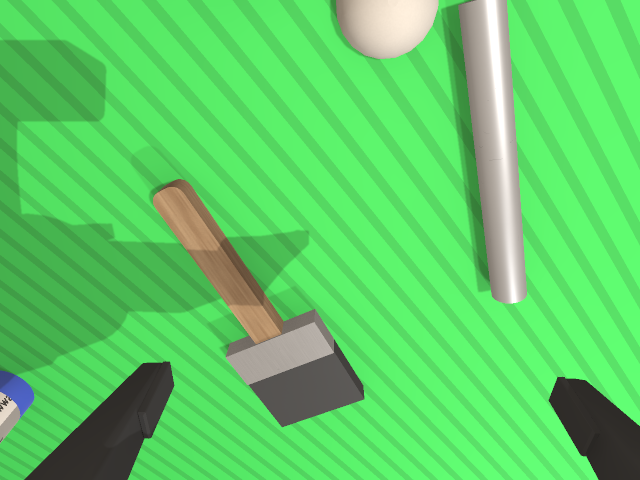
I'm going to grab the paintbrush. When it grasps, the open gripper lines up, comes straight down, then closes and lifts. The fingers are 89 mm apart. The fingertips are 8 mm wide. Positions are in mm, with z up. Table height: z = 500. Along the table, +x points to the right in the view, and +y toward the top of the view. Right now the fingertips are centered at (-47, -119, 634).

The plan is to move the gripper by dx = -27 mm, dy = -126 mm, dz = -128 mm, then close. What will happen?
It's held firmly, and lifts cleanly.

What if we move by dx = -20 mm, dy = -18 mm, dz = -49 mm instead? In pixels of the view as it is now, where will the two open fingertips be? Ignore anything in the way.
(171, 308) and (417, 317)
